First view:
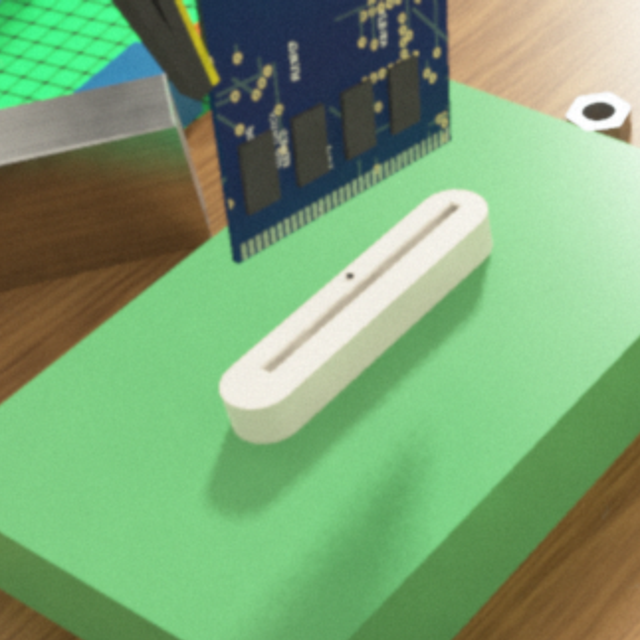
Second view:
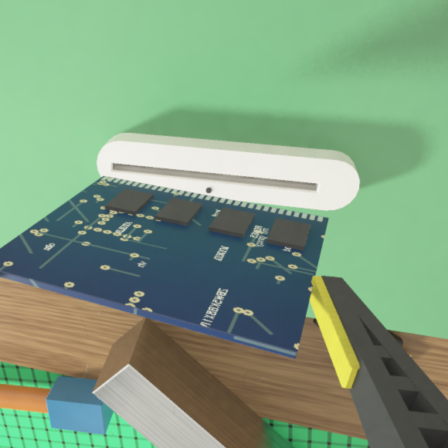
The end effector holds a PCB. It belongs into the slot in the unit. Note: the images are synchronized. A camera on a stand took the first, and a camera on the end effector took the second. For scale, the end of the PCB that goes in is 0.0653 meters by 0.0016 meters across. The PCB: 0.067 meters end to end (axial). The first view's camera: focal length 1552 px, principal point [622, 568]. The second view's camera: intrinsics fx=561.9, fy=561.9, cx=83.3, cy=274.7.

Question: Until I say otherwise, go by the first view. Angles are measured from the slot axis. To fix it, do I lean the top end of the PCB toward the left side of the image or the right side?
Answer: Left side

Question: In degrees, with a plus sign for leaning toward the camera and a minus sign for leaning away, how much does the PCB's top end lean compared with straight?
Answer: -5°

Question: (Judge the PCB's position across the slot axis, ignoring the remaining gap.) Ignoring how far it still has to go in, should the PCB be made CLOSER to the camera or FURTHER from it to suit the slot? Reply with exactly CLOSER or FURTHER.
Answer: FURTHER

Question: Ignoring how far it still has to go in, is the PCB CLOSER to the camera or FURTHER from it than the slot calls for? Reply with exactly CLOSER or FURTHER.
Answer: CLOSER

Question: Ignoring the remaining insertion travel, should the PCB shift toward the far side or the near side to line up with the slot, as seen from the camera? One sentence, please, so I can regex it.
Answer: It should shift toward the far side.
